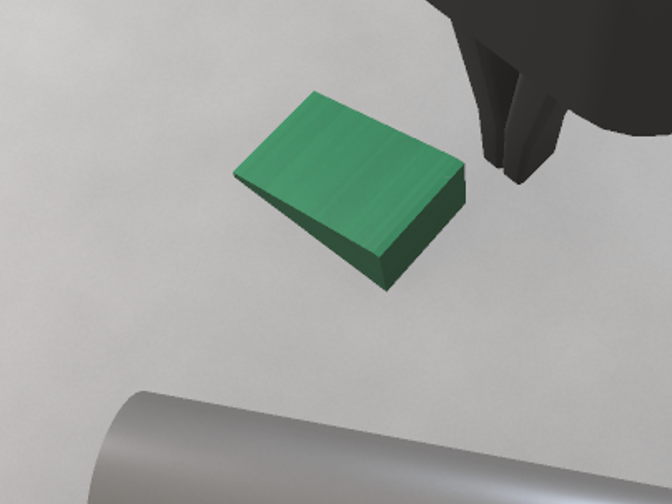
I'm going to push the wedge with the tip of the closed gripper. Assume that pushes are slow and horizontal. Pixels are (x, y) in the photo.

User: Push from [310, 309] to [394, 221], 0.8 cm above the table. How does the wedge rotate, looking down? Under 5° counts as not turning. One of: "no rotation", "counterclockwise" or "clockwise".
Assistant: counterclockwise
